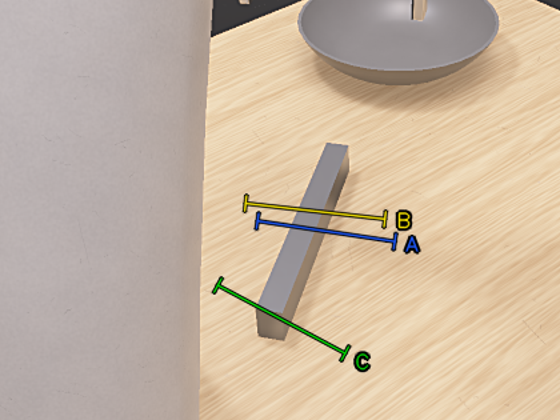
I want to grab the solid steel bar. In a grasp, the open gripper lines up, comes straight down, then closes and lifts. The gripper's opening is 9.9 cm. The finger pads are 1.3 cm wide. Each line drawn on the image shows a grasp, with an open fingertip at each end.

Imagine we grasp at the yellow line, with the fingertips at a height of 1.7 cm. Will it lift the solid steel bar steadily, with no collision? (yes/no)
yes
